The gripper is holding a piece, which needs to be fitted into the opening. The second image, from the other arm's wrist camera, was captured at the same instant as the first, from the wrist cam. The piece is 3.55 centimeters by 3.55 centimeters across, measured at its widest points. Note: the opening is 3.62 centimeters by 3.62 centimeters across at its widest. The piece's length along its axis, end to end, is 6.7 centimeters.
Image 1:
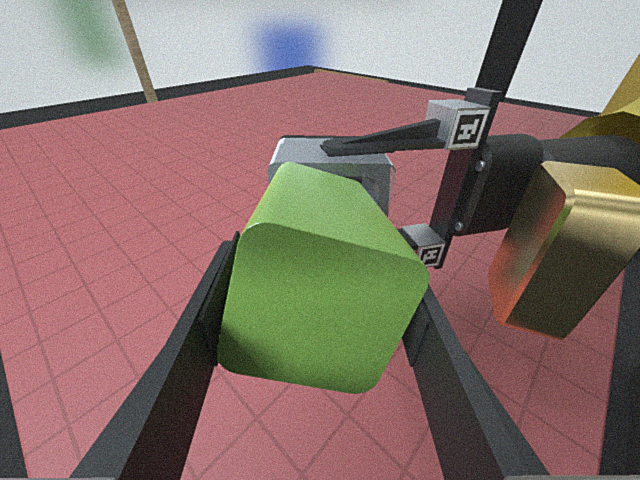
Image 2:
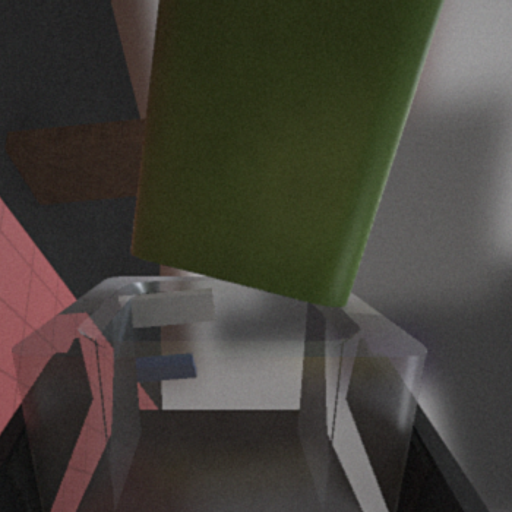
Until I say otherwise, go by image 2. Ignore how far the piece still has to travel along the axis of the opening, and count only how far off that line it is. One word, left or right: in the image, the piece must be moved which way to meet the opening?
left
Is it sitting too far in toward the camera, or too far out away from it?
Too far out away from it
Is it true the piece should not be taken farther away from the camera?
Yes
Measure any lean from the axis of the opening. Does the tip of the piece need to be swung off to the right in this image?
Yes.
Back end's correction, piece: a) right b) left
b
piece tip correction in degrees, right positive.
11
